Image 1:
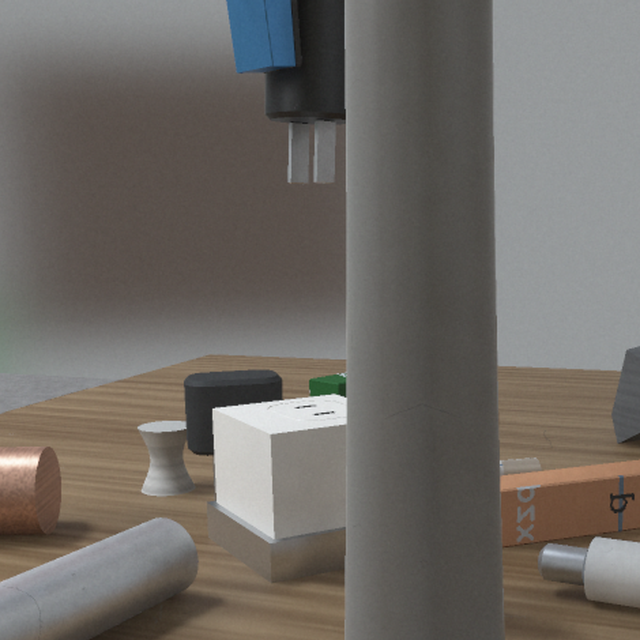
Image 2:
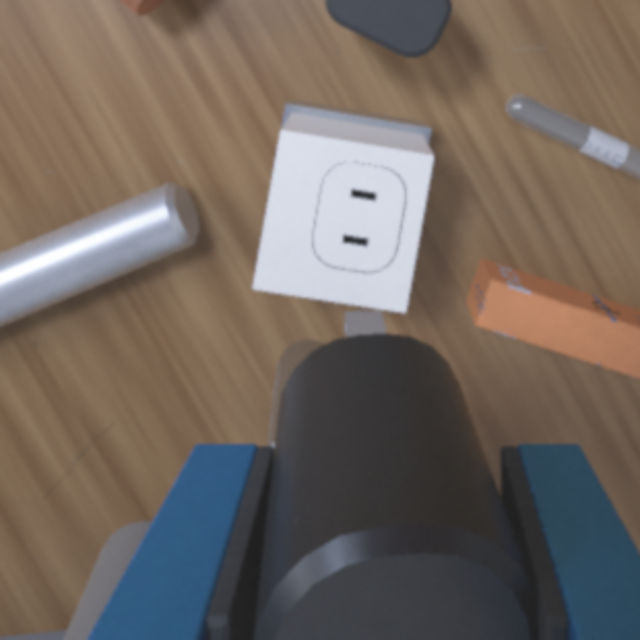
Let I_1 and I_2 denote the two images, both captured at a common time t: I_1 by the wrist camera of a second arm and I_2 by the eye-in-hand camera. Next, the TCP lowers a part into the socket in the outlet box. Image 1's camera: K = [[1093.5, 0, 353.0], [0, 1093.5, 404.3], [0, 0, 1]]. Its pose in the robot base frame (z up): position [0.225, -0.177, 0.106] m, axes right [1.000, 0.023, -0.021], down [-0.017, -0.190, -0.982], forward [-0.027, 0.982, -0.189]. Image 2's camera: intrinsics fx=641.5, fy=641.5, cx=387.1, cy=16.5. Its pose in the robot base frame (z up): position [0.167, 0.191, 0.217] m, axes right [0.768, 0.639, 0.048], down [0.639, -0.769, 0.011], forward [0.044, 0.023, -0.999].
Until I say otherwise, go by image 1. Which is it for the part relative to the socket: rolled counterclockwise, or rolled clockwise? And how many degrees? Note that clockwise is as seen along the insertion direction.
counterclockwise, 10 degrees
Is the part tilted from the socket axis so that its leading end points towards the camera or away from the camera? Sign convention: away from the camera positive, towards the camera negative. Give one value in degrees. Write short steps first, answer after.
If it were straight, the part would be seen about 91° from end-on
It's seen about 92° from end-on
Its rear end leans 92 - 91 = 1° away from the camera, so its leading end points towards the camera
Final answer: -1
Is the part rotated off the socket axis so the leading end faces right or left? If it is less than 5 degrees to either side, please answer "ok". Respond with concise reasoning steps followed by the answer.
Leading end at [310, 183]
30 mm back along its center line: [313, 76]
If it were straight, that would be at [307, 76]
The difference has a component of 5.2 px right
At about 3.5 px/mm, that's 5.2 / 3.5 = 1.5 mm
Its rear end leans asin(1.5 / 30) = 3° that way, so its leading end points left
Final answer: ok
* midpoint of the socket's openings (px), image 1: [314, 409]
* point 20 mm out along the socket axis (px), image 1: [313, 344]
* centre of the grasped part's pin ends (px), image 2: [363, 351]
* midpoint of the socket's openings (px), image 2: [359, 217]
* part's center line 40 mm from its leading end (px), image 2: [386, 552]
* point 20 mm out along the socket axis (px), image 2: [360, 244]
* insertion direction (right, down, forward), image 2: [-0.05, -0.01, 1.00]
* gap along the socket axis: 67.1 mm
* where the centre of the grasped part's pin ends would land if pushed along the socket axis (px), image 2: [360, 221]
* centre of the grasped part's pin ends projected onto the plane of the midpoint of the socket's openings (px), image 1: [317, 410]
